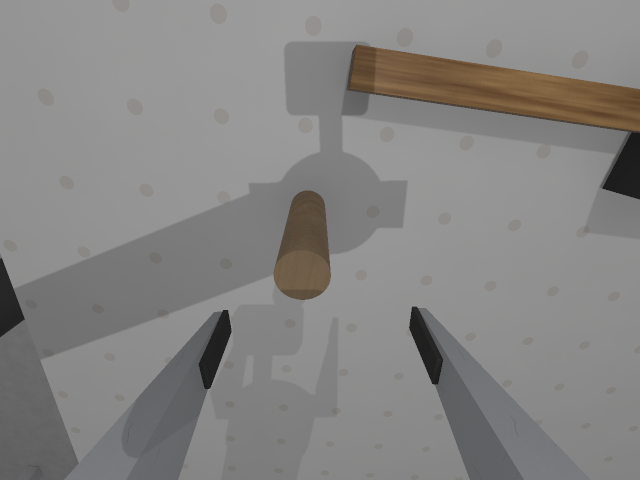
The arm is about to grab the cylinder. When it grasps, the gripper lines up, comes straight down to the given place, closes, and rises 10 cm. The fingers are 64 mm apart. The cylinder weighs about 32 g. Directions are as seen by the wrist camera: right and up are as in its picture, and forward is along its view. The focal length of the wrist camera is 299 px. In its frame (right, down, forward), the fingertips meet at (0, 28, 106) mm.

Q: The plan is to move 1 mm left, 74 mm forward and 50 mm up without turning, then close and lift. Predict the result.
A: It slips out as the fingers close.

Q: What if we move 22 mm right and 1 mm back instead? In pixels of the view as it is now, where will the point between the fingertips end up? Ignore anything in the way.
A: (383, 319)

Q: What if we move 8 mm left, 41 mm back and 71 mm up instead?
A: (281, 42)

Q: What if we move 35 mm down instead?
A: (320, 418)

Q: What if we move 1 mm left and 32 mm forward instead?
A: (318, 300)

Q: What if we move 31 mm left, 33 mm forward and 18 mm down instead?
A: (254, 337)

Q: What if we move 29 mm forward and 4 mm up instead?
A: (320, 293)

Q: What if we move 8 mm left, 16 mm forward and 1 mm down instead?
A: (299, 311)
